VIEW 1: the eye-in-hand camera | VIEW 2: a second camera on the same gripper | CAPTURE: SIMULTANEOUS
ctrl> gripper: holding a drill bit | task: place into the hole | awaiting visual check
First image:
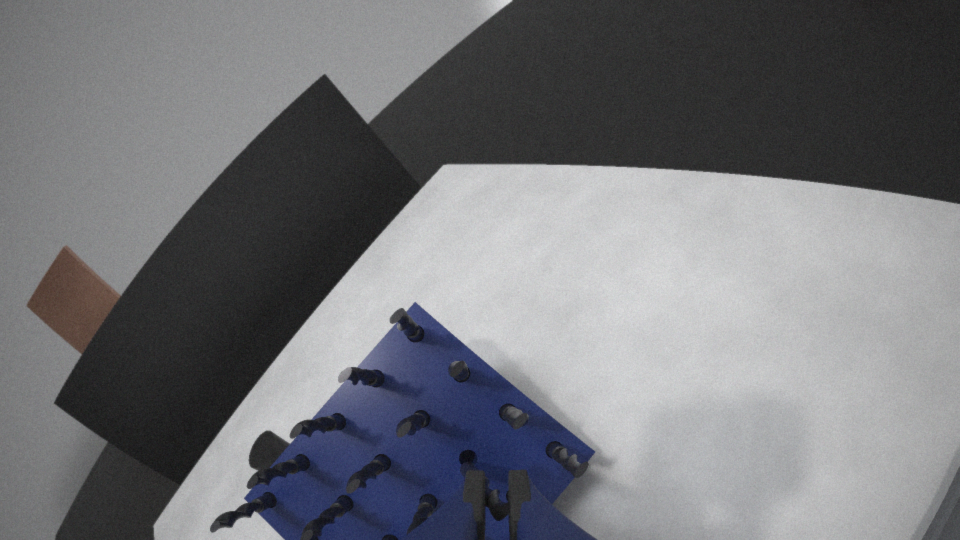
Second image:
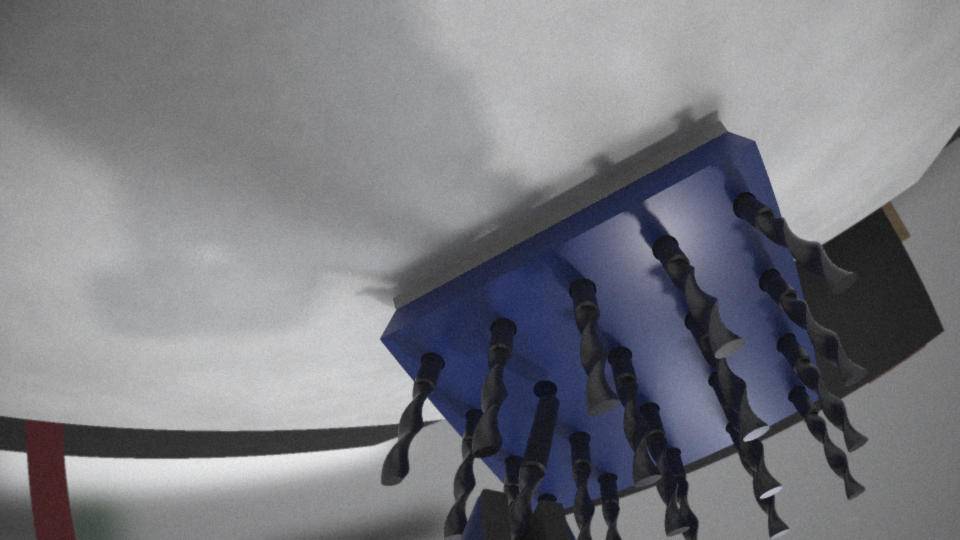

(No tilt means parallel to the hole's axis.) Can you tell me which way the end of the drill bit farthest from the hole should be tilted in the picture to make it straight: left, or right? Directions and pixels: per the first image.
Left
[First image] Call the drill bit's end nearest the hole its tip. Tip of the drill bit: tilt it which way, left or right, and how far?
8.9° to the right
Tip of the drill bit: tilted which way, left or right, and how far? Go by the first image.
8.9° to the left
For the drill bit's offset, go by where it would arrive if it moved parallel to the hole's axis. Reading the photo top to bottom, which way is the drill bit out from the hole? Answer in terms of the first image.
Toward the bottom
